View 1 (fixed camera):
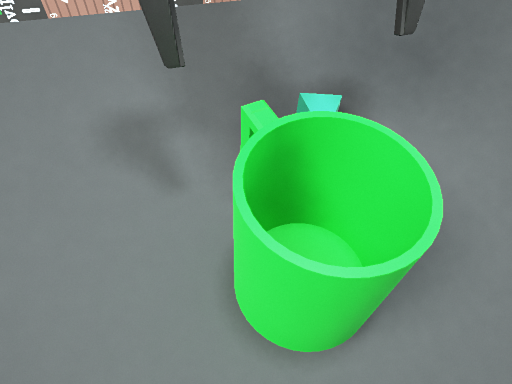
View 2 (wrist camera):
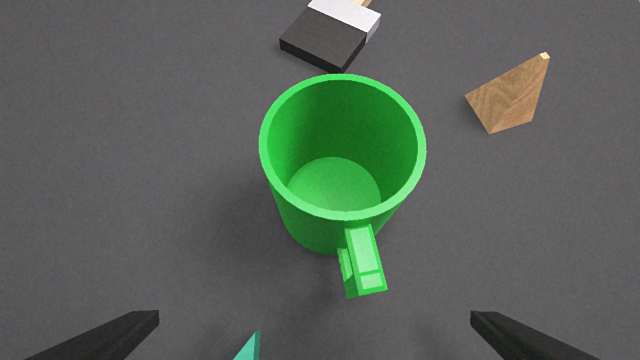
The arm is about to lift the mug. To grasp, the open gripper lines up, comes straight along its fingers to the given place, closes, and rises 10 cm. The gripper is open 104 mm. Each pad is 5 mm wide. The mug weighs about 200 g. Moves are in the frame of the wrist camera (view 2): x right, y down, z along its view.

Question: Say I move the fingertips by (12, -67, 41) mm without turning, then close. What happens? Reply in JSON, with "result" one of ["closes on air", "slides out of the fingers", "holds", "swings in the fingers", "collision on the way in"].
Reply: {"result": "holds"}

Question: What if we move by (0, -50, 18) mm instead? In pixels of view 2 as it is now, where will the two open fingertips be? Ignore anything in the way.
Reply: (183, 170) and (447, 171)

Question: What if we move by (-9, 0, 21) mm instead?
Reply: (164, 293) and (421, 294)

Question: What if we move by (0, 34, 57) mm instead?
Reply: (217, 332) and (416, 332)

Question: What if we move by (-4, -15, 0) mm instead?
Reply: (146, 272) and (456, 273)

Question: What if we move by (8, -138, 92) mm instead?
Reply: (249, 34) and (412, 36)

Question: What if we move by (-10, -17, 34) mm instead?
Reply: (178, 245) and (410, 246)

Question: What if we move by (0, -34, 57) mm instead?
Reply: (217, 201) and (416, 202)
